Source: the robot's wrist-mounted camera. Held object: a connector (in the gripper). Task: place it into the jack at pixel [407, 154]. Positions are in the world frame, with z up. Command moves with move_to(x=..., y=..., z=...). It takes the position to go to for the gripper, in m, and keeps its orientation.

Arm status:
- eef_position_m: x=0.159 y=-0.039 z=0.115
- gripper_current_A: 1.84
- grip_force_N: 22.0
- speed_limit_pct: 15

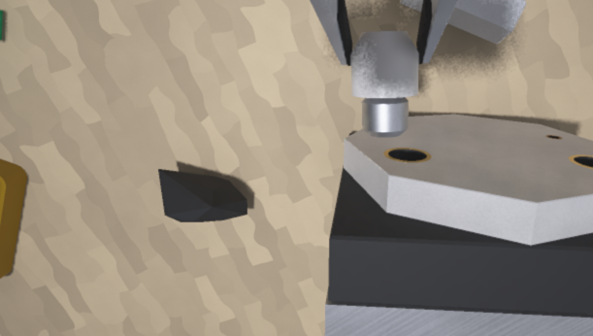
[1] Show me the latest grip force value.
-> 22.0 N
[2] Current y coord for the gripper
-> -0.039
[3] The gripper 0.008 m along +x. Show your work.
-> Now at x=0.159 y=-0.039 z=0.115
Move by x=0.008 y=0.000 z=0.000
x: 0.159 + 0.008 = 0.167
y: -0.039 + 0.000 = -0.039
z: 0.115 + 0.000 = 0.115
Final answer: move_to(x=0.167, y=-0.039, z=0.115)
